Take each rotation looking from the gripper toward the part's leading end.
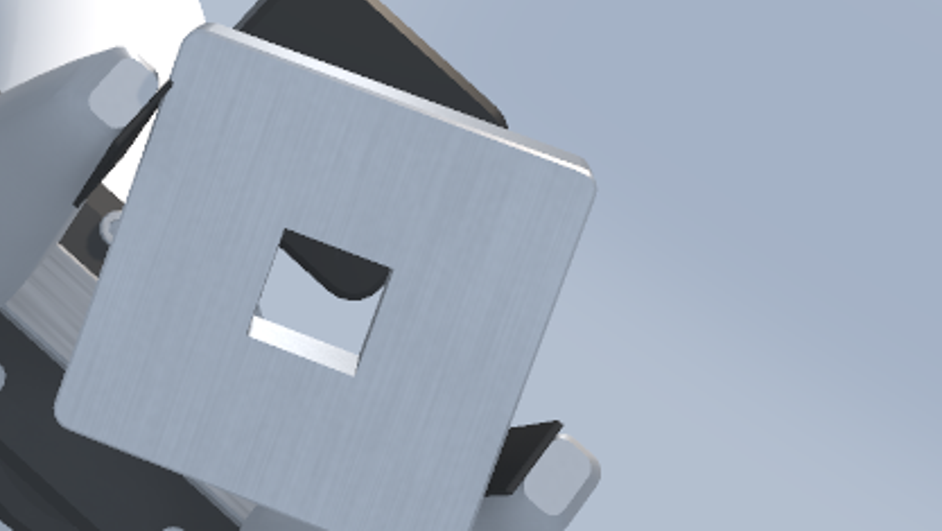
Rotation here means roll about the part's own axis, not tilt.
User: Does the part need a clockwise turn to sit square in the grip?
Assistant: no
